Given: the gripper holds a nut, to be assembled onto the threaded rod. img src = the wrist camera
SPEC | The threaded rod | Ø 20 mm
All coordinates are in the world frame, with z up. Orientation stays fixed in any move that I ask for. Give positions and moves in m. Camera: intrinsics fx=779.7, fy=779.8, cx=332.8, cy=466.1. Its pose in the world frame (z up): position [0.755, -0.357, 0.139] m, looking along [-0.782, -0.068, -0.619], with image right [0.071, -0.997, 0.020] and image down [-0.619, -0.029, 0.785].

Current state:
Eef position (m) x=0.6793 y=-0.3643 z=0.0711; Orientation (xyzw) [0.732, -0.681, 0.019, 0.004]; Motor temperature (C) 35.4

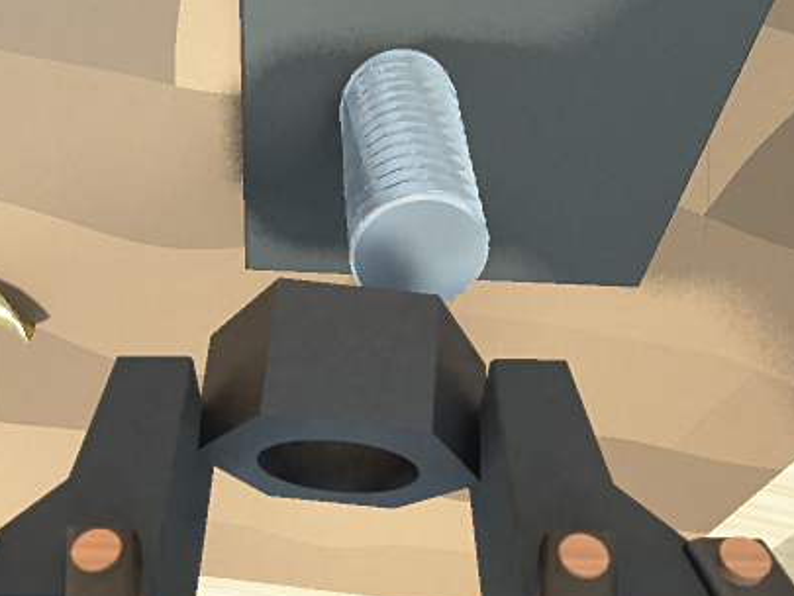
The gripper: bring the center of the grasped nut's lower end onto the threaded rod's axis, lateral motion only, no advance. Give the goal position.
x=0.6851 y=-0.3739 z=0.0711

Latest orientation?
[0.732, -0.681, 0.019, 0.004]
